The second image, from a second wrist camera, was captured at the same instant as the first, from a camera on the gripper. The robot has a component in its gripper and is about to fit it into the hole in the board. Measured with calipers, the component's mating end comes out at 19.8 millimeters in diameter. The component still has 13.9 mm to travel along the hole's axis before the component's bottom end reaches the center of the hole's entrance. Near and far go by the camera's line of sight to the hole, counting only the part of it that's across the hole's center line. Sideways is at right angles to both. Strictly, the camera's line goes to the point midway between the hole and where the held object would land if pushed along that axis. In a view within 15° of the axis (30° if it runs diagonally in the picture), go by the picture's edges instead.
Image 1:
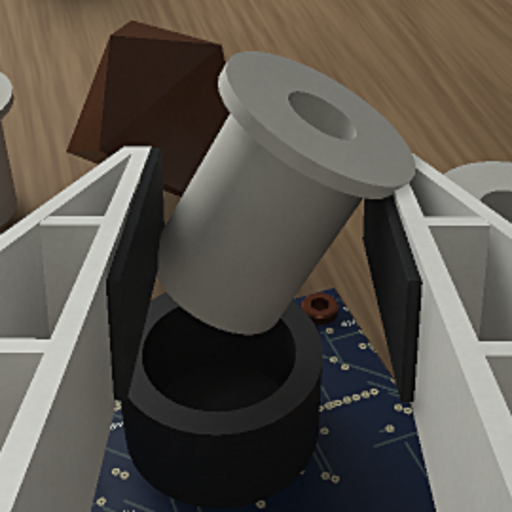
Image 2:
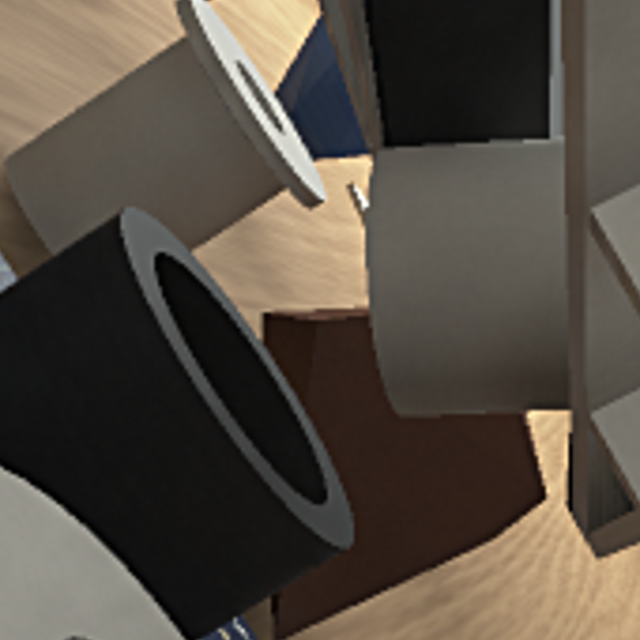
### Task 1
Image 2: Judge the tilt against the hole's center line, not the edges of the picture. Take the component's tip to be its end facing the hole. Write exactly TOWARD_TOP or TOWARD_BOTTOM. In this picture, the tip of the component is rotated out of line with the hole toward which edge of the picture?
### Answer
TOWARD_TOP
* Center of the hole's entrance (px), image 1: (219, 350)
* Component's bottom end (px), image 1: (217, 280)
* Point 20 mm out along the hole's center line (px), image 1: (214, 246)
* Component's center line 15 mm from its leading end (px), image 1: (269, 197)
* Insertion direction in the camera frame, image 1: [0.01, 0.79, 0.61]
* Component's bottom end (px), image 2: (395, 284)
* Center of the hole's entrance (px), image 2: (244, 380)
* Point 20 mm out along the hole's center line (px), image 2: (461, 240)
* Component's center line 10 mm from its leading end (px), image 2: (524, 278)
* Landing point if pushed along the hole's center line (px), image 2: (244, 381)
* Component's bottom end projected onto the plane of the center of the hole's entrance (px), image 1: (220, 350)
